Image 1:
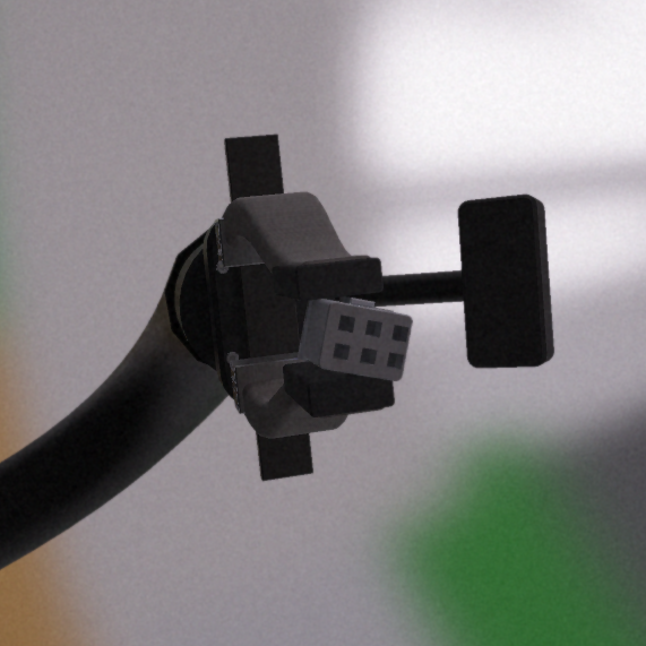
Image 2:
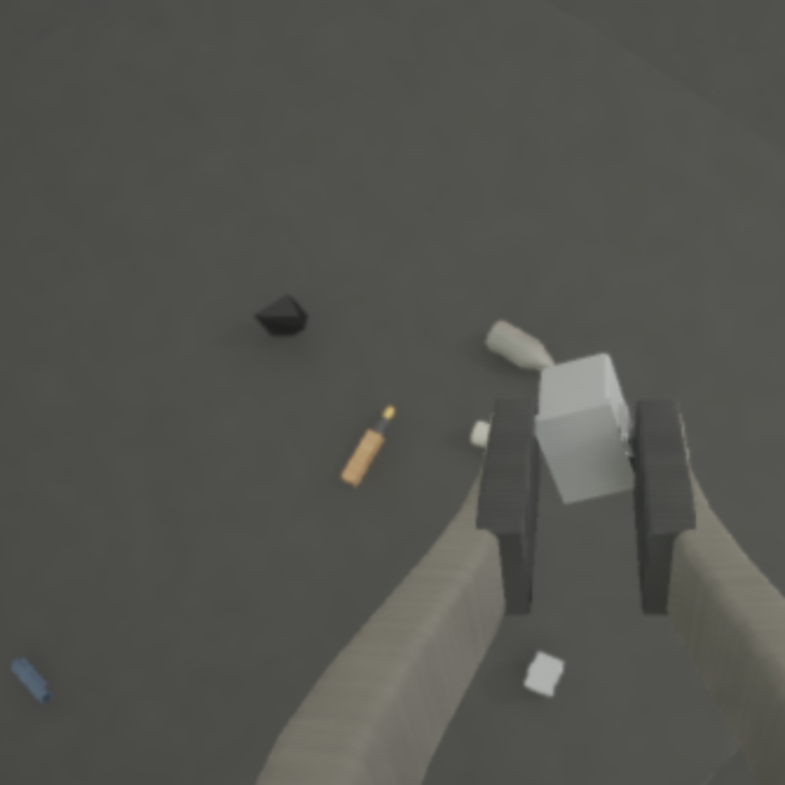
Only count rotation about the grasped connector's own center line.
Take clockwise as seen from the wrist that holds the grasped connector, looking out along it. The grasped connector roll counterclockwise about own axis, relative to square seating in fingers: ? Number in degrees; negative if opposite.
17
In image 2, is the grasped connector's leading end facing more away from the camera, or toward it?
away
